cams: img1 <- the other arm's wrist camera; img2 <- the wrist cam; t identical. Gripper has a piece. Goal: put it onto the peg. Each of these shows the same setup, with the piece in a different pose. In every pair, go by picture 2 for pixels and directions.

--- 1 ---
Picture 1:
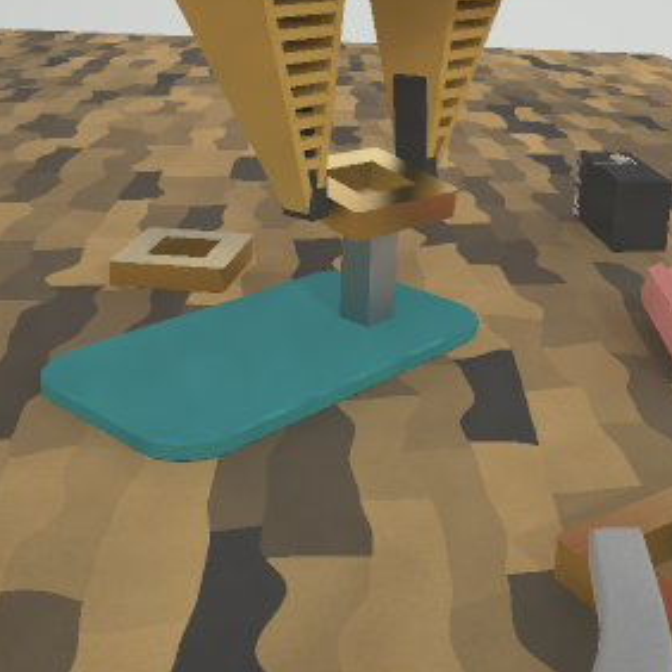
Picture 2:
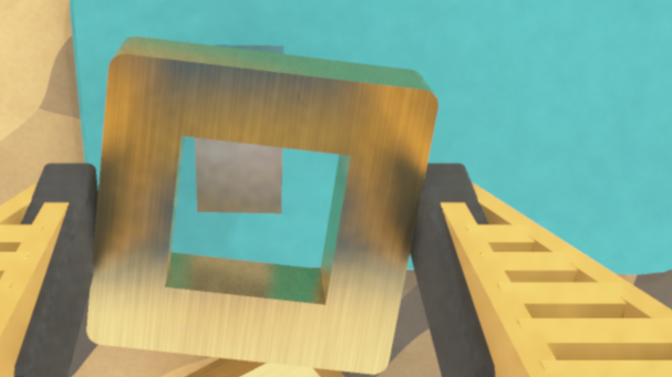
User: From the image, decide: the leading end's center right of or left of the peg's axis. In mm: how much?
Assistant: 1.9 mm right

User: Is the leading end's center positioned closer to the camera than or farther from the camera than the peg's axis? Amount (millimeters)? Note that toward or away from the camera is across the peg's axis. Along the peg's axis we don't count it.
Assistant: 0.1 mm farther

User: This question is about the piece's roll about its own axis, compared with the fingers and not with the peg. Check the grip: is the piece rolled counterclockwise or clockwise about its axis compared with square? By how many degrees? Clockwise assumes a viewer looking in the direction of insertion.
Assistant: 7 degrees clockwise

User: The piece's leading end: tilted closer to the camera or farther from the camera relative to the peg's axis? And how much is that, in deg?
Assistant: 8 degrees farther

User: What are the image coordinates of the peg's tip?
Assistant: (238, 176)

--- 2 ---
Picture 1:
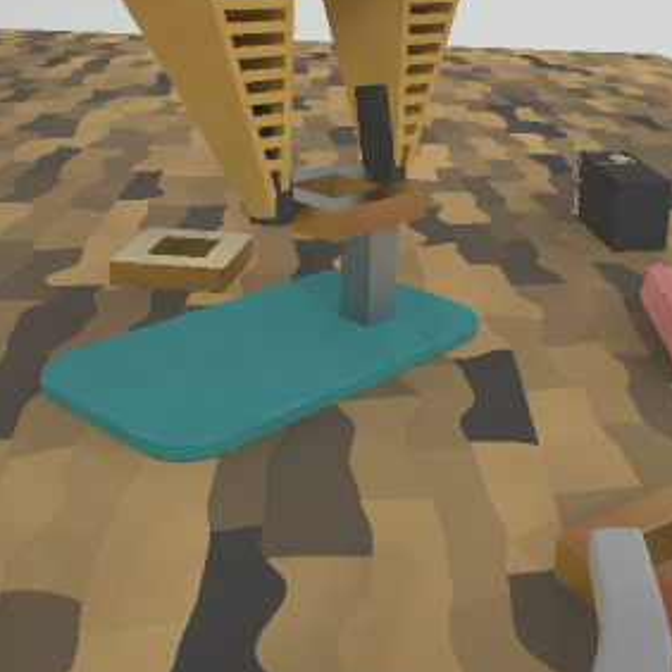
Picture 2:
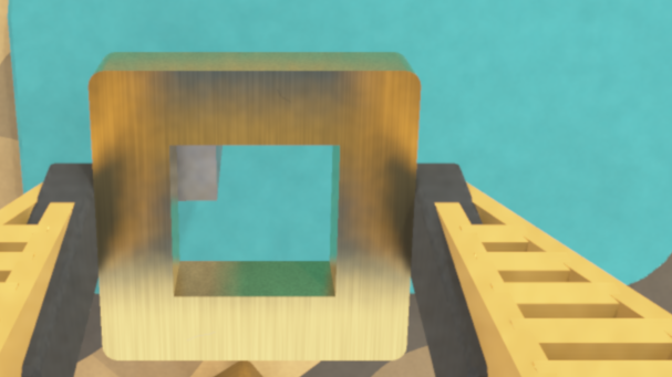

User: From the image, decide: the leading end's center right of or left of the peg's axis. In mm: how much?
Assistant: 9.1 mm right

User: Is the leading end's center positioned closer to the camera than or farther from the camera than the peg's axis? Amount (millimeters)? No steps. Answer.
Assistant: 2.2 mm farther

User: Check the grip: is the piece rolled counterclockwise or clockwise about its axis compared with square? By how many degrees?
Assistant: 0 degrees

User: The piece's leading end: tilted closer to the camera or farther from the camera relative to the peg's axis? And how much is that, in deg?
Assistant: 0 degrees

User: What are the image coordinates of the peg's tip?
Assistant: (171, 160)
